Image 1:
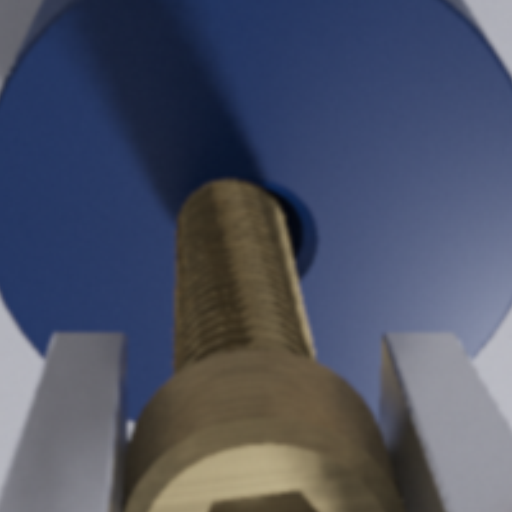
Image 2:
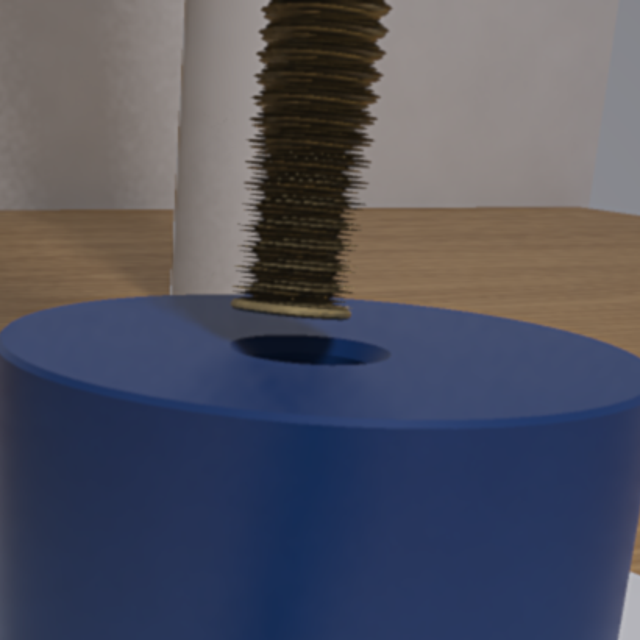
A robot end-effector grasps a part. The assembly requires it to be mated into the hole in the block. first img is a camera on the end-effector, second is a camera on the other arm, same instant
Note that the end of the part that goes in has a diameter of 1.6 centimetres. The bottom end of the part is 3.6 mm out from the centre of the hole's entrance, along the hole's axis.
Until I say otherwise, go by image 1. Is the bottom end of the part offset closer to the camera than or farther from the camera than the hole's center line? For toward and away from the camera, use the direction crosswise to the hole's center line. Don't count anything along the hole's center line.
Closer

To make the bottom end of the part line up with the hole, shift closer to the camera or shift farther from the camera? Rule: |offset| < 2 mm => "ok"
Farther

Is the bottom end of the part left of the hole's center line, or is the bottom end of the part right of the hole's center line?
Left

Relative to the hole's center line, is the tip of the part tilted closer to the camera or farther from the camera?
Farther

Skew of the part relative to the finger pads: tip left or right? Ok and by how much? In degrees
0 degrees

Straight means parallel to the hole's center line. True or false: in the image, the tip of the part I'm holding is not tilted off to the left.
False

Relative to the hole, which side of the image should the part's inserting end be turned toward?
Right
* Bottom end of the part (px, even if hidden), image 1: [229, 229]
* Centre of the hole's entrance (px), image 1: [249, 240]
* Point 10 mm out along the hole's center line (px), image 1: [251, 273]
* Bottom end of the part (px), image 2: [290, 313]
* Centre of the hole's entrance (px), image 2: [309, 349]
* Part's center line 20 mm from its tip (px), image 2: [309, 151]
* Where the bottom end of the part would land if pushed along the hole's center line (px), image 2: [287, 342]
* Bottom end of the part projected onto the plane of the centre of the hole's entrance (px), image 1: [229, 218]
